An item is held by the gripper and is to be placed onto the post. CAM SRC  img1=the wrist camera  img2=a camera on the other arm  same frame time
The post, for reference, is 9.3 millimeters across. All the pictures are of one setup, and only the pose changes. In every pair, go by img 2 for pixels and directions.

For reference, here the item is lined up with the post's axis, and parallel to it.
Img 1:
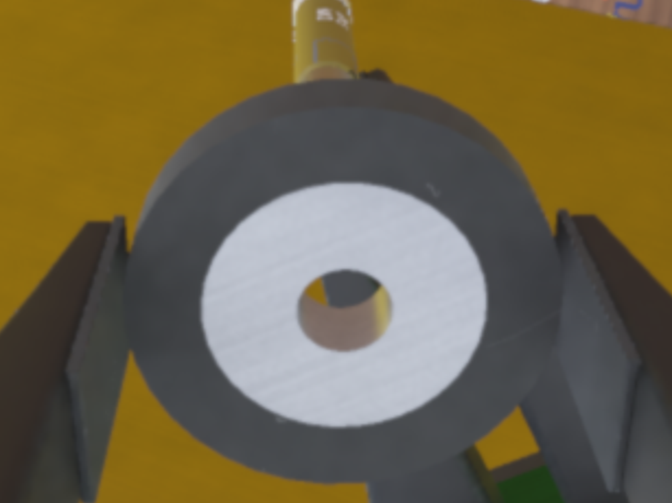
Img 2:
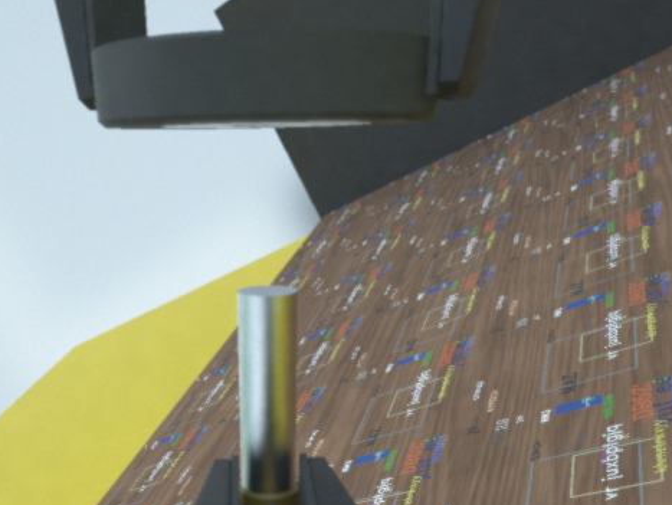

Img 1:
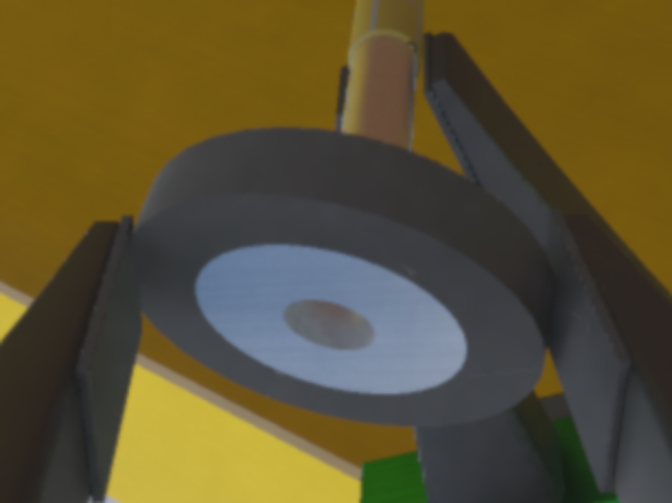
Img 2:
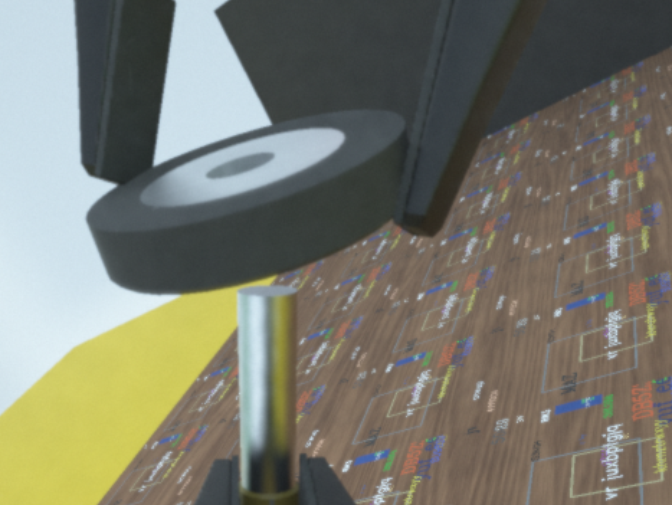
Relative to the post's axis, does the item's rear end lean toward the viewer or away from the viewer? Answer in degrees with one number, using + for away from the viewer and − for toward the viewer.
-11.2

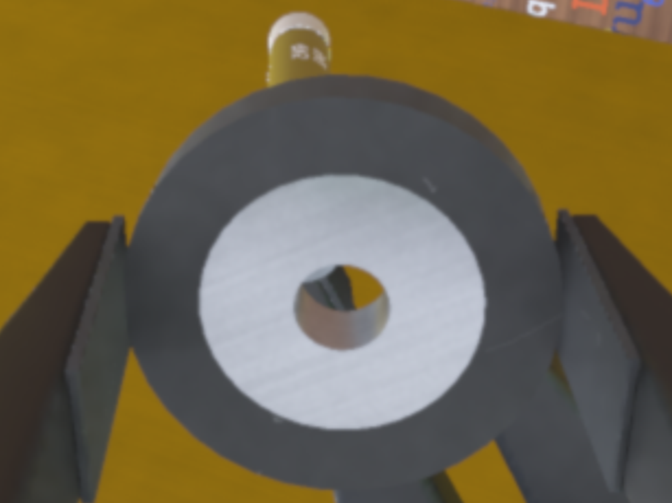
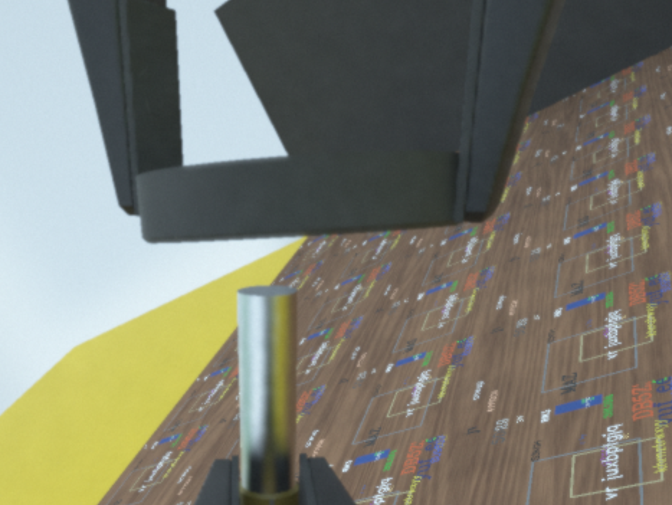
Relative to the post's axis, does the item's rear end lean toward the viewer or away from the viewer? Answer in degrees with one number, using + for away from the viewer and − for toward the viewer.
5.3

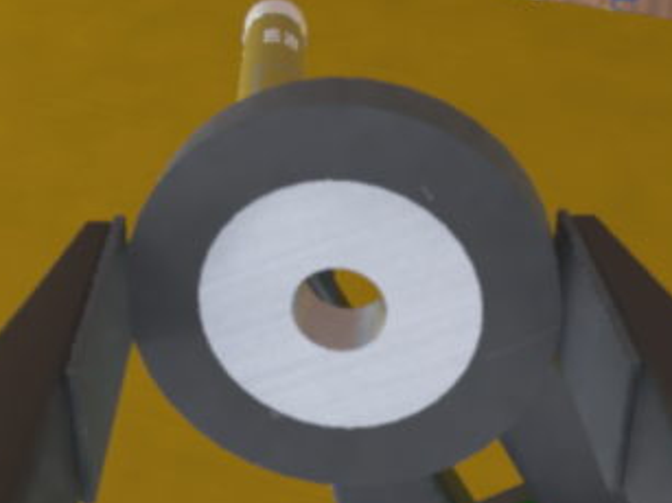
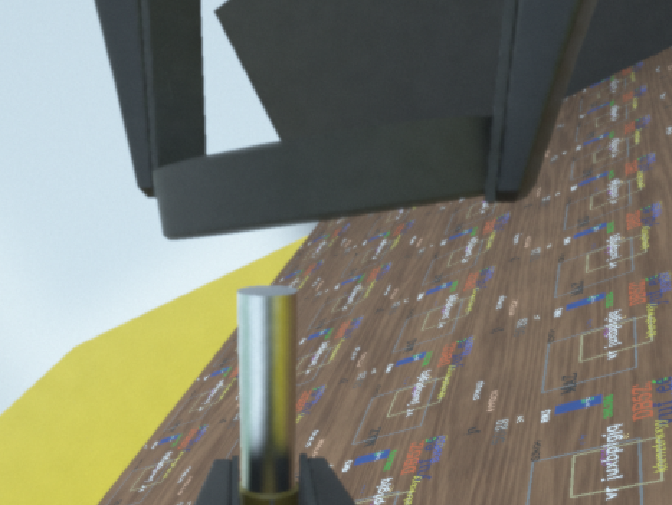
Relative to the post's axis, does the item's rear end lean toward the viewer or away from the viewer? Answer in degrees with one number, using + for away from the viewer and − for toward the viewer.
4.3
